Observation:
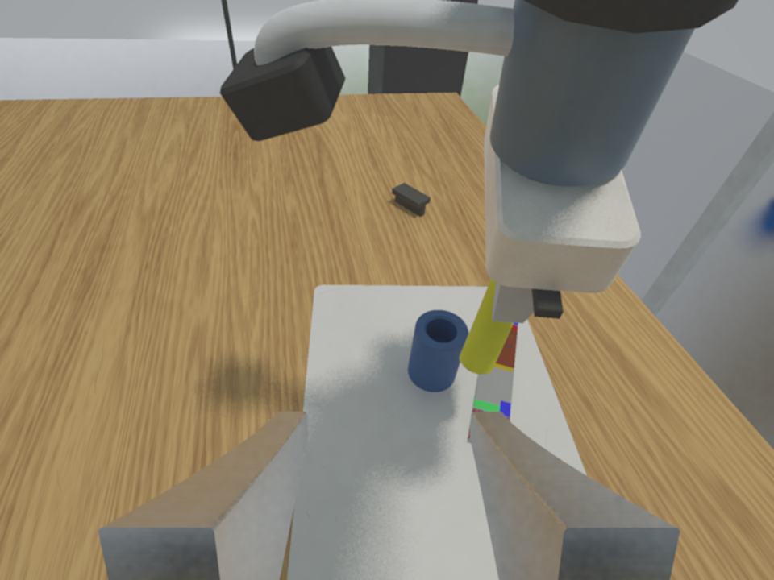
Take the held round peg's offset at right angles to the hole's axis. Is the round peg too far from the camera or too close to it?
Too close to the camera, by 31 mm.

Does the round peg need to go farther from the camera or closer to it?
Farther from the camera, by 31 mm.

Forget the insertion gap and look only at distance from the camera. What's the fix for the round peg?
Move it away from the camera.

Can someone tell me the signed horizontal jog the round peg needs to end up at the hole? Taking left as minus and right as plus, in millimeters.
-29 mm

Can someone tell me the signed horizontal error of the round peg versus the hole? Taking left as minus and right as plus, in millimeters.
+29 mm

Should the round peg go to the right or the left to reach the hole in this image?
The left

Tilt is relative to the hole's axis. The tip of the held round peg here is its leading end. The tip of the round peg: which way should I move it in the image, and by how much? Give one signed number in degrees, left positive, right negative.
-4°

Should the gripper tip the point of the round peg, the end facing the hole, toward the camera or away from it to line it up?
Away from it
